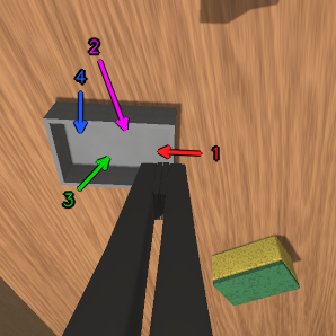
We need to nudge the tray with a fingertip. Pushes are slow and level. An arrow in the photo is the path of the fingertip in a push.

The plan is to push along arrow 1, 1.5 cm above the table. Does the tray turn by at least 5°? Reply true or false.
false

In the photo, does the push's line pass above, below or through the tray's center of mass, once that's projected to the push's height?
Through it

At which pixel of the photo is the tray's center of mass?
[117, 145]

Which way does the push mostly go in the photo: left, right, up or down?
left
